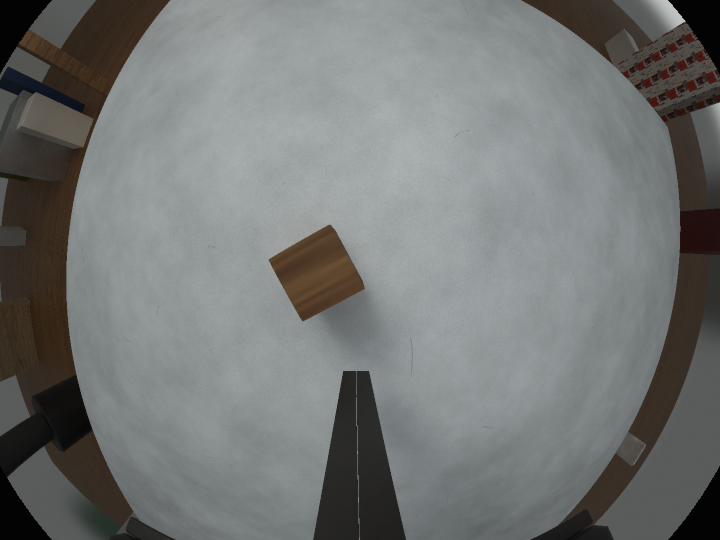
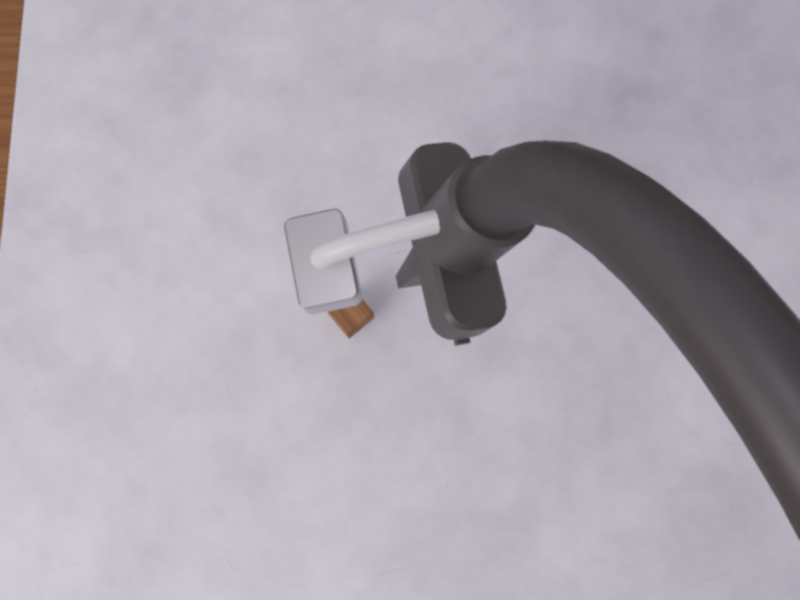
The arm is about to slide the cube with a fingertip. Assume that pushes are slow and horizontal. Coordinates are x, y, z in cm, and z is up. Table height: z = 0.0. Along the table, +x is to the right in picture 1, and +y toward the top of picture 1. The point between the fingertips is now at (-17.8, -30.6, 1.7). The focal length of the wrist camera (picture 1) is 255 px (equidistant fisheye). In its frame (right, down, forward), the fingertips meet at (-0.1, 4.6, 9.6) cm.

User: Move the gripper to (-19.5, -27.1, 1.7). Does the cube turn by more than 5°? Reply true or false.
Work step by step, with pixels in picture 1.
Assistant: The push goes from (356, 384) to (309, 299).
In picture 1, it goes mostly up.
The center of mass is at (320, 271).
The push's line passes left of the center of mass.
Pushing up, left of the center of mass, turns it clockwise.
Answer: true

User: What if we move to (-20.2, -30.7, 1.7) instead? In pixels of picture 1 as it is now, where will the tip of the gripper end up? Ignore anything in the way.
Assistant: (298, 385)

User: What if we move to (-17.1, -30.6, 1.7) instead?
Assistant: (373, 383)
